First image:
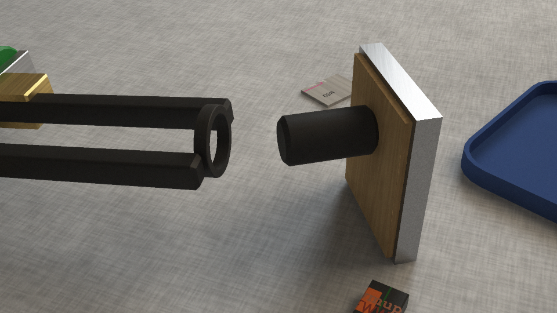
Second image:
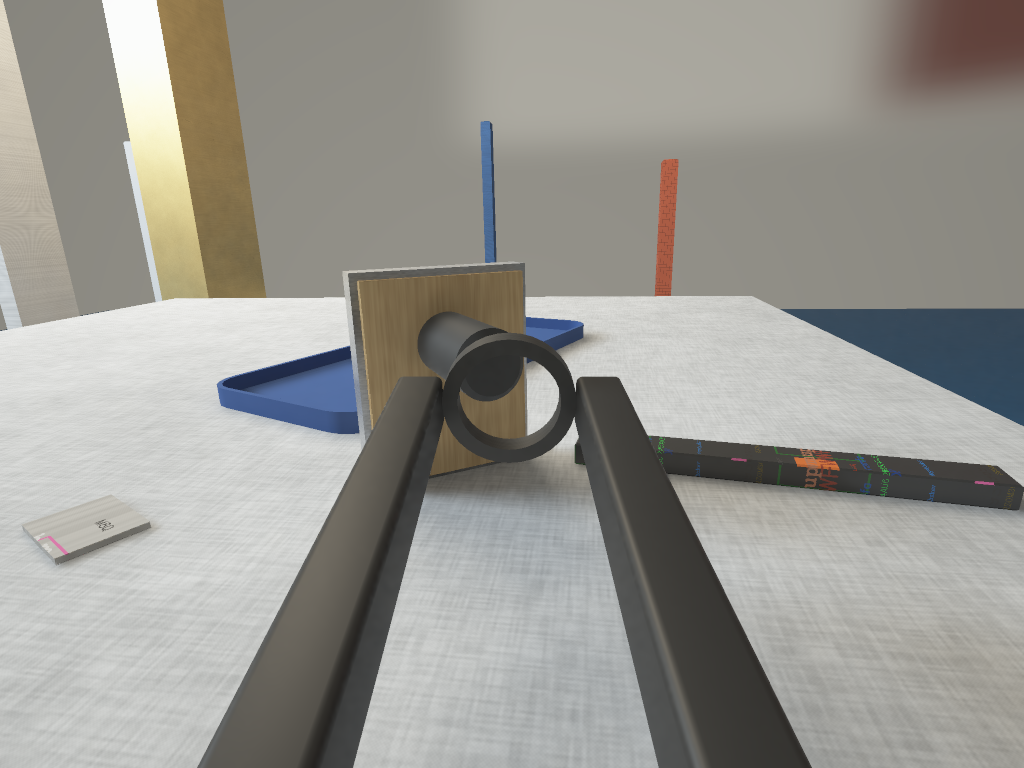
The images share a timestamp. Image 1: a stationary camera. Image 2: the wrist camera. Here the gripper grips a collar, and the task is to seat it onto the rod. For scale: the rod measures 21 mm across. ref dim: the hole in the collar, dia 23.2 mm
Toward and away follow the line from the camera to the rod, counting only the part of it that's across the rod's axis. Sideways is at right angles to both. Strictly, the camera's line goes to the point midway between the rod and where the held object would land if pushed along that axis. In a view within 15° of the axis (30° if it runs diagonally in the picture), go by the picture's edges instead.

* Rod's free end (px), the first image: (281, 141)
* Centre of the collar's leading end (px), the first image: (219, 141)
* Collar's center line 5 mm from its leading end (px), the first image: (208, 140)
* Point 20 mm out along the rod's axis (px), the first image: (232, 148)
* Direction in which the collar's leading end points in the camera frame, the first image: [0.97, 0.05, -0.24]
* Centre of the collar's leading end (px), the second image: (509, 394)
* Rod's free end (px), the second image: (493, 366)
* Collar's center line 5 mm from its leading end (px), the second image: (509, 403)
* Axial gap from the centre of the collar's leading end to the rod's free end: 24 mm
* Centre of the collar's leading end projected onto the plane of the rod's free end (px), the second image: (470, 371)
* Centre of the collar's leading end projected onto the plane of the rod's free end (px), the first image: (277, 133)
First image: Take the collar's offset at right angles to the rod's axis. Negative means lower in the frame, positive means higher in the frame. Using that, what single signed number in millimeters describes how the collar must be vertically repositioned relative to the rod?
-4 mm
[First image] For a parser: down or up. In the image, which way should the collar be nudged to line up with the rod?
down
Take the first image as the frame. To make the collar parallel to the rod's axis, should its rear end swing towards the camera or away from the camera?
Towards
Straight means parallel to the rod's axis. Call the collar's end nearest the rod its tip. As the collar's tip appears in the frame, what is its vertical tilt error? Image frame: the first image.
Tip tilted down
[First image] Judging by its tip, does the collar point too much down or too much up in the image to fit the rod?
down
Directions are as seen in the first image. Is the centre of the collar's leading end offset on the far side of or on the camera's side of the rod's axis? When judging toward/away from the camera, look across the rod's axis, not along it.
Far side
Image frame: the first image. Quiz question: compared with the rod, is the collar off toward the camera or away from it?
Away from it
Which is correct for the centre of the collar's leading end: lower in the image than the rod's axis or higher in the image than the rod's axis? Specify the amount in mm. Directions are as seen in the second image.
4 mm lower
